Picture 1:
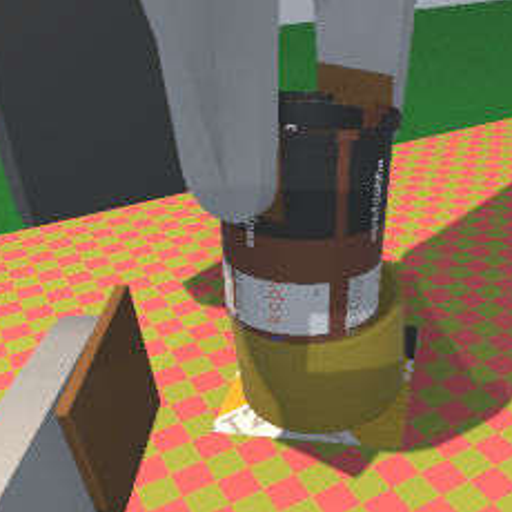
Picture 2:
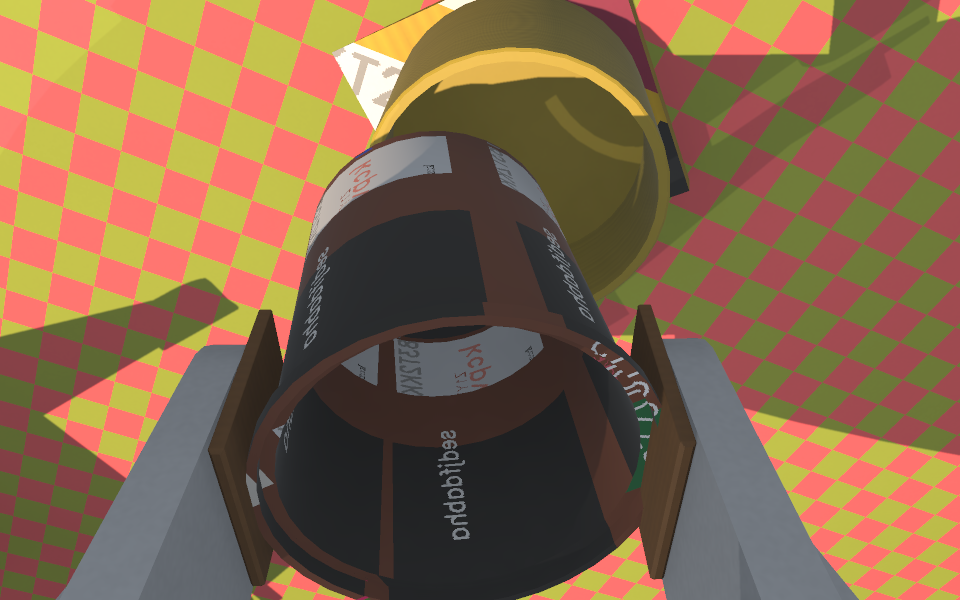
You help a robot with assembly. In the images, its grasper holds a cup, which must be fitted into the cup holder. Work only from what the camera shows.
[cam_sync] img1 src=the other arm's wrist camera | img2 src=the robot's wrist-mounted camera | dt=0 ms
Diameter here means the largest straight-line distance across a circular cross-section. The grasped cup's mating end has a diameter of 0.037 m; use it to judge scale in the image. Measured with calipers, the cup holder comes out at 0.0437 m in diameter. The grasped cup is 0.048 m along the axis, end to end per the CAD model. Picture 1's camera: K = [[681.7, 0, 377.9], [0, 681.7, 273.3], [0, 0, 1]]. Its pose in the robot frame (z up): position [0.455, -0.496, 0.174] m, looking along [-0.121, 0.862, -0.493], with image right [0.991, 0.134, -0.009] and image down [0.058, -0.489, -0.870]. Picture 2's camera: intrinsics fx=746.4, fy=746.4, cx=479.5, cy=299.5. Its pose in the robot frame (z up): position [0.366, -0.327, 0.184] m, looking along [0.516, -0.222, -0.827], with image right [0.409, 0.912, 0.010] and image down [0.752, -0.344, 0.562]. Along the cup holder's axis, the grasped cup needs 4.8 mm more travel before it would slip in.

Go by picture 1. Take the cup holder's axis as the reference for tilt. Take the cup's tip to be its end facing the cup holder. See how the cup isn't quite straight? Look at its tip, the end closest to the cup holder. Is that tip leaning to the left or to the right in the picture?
Left

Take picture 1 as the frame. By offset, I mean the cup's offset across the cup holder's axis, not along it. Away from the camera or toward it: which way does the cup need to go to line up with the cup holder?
away

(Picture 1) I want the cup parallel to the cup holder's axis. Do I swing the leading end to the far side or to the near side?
far side

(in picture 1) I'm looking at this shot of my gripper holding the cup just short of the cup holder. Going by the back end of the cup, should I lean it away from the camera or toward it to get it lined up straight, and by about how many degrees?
Toward the camera, 8°

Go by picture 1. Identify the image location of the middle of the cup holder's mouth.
(316, 289)

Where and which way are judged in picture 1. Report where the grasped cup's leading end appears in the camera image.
(303, 304)

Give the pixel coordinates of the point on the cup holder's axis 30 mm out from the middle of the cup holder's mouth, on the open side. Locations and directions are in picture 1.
(307, 189)

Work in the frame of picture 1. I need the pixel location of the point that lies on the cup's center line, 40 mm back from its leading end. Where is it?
(304, 145)

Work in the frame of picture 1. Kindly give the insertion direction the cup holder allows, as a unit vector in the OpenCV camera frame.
[0.02, 0.83, 0.56]

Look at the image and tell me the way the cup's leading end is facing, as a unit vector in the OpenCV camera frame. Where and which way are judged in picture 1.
[-0.06, 0.91, 0.42]

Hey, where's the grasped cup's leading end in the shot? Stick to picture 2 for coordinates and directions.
(434, 244)

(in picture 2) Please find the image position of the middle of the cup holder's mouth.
(514, 202)

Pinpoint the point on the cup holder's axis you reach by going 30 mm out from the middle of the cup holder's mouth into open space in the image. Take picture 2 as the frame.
(509, 320)

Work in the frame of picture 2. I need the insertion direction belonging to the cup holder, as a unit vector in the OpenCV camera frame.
[0.06, -0.59, 0.81]

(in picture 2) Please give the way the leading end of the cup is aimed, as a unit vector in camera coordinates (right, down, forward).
[-0.11, -0.57, 0.82]

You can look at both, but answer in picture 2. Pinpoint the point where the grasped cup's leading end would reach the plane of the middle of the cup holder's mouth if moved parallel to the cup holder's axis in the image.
(437, 229)

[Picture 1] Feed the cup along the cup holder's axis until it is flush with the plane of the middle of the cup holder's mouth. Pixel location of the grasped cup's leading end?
(304, 319)
